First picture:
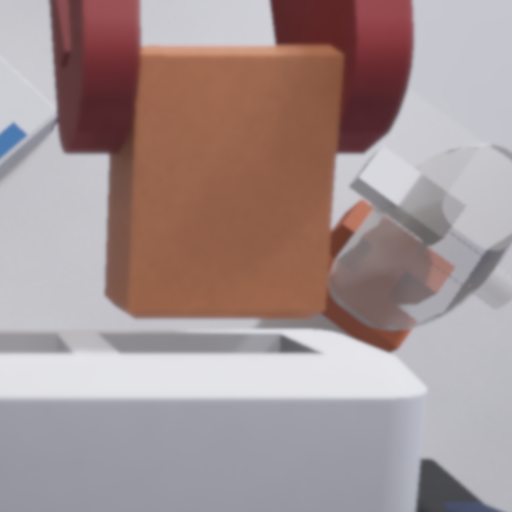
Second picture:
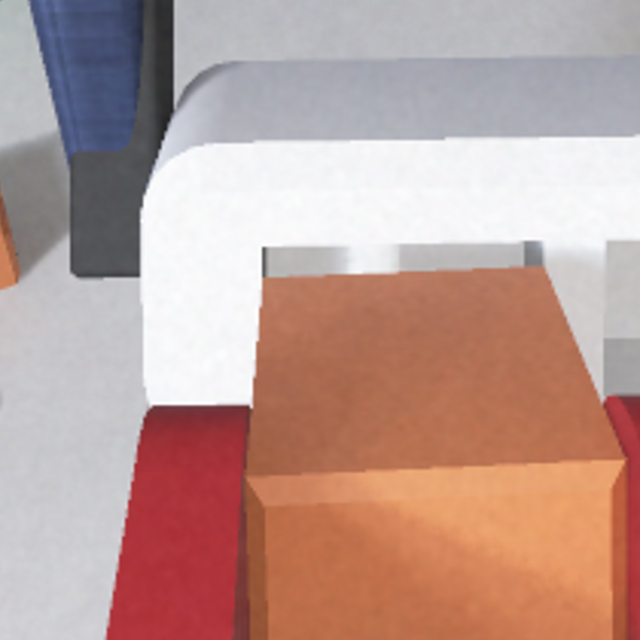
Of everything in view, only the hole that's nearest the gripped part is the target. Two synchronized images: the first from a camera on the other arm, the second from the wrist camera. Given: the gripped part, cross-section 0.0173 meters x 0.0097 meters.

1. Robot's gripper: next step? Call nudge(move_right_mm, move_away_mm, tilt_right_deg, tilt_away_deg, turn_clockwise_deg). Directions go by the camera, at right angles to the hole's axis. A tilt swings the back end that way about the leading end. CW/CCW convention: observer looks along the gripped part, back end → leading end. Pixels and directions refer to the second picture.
nudge(0.1, 0.2, 0, 0, 1)

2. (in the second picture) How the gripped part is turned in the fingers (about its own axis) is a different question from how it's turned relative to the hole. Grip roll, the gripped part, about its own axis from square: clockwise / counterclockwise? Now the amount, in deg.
counterclockwise, 1°

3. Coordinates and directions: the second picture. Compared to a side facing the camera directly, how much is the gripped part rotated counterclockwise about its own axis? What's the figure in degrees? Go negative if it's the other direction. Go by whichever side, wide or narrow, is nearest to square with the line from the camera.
-7
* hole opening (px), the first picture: (204, 342)
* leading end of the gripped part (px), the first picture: (208, 312)
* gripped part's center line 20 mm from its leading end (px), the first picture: (220, 89)
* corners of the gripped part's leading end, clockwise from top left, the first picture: (114, 306), (274, 305), (310, 318), (135, 319)
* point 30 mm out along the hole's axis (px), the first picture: (222, 6)
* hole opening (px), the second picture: (403, 322)
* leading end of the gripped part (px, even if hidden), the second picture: (404, 341)
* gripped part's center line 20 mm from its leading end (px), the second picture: (433, 537)
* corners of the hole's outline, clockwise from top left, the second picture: (261, 246), (544, 241), (542, 397), (263, 403)
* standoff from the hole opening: 2.9 mm
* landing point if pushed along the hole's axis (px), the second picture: (401, 320)
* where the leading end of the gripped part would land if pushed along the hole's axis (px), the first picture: (206, 343)
